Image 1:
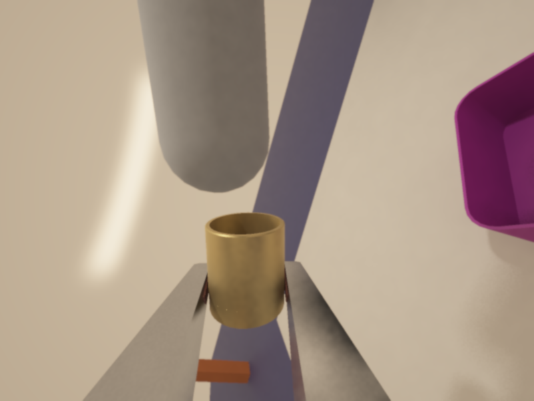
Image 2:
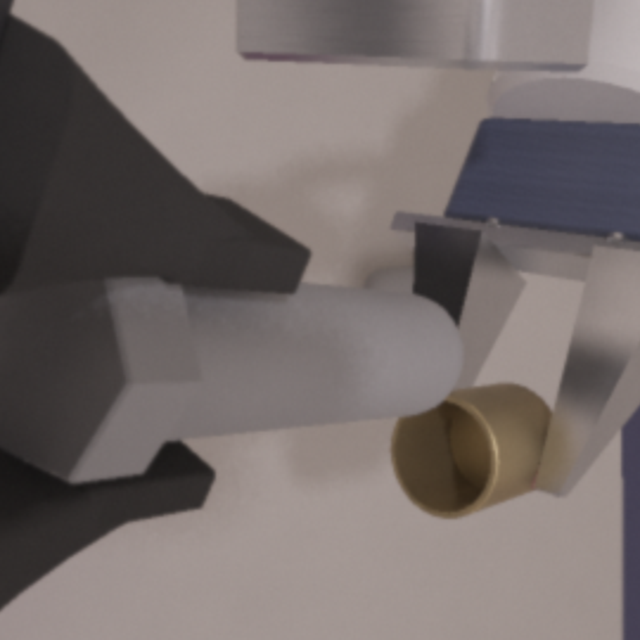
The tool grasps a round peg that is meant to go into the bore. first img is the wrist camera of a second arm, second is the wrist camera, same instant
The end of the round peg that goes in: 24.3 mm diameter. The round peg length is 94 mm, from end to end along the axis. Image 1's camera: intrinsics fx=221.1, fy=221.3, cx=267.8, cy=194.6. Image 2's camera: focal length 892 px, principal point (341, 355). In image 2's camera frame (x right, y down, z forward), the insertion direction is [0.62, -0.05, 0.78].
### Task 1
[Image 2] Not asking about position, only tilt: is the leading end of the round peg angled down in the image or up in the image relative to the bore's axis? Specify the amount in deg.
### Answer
down, 2°
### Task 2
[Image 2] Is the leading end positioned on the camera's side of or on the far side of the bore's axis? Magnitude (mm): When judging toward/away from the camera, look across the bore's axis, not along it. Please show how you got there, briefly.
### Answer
Image 2: leading end at (432, 354), bore at (441, 456)
Image 1: leading end at (221, 190), bore at (245, 222)
Let g be the gap along the axis, d the offset away from image 2's camera, and s the offset downward in image 2
s ≈ -22.1 mm
In image 2 it looks -3.7 mm out along the axis: 0.55 g + 0.83 d + 0.08 s = -3.7
In image 1 it looks 7.8 mm out along the axis: 0.96 g + 0.09 d + 0.28 s = 7.8
Solving: g = 15.8 mm, d = -12.8 mm
Answer: camera's side, 12.8 mm
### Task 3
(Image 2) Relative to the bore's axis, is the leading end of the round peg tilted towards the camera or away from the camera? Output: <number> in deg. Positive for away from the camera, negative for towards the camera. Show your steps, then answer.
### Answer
If it were straight, the round peg would be seen about 33° from end-on
It's seen about 30° from end-on
Its tail end leans 33 - 30 = 3° towards the camera, so its leading end points away from the camera
Answer: 3
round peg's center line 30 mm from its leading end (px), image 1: (208, 51)
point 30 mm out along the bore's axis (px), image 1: (243, 138)
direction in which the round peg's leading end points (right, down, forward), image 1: [0.04, 0.97, 0.24]
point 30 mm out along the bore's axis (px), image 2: (361, 476)
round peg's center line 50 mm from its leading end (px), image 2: (277, 354)
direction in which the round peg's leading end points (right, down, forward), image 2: [0.59, 0.00, 0.81]
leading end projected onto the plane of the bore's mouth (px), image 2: (471, 351)
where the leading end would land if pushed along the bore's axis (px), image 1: (224, 251)
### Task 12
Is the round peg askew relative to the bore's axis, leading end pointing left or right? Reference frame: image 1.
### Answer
right
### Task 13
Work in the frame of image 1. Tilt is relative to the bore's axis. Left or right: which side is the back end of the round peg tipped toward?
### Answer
Left
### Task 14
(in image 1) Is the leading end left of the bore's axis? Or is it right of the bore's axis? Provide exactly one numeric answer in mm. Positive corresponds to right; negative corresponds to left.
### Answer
-6.6
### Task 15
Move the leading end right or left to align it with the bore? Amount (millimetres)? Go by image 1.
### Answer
right, 6.6 mm
